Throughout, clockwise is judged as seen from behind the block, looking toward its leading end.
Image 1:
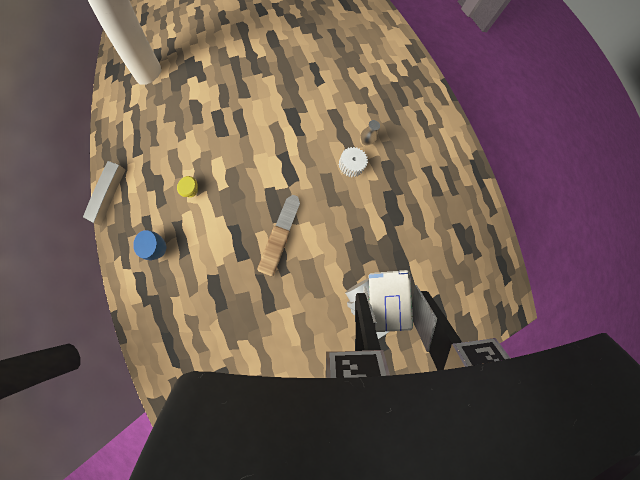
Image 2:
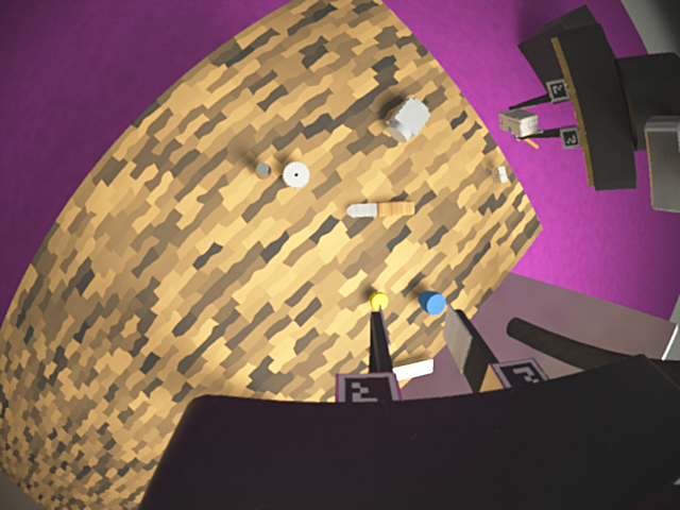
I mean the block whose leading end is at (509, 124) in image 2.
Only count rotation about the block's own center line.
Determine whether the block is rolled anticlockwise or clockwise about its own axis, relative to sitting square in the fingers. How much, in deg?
19° anticlockwise

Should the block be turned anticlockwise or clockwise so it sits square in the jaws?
Clockwise
